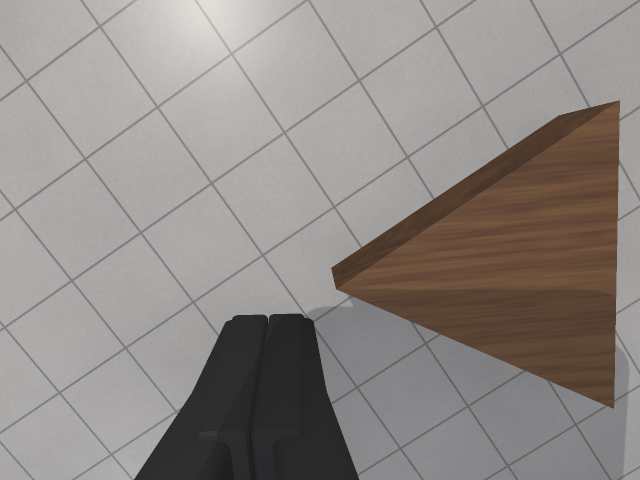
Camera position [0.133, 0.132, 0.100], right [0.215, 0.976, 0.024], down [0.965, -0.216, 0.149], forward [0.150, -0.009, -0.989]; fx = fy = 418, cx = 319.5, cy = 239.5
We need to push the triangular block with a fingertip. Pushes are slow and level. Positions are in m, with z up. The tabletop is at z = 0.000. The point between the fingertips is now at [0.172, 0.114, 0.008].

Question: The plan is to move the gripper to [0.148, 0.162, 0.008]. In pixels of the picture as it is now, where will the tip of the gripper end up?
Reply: [457, 213]

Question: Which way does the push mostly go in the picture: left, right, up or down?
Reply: right

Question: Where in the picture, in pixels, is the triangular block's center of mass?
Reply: [501, 262]

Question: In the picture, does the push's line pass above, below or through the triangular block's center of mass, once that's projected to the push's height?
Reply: Above it

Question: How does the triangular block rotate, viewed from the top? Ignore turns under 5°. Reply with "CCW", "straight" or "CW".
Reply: CW
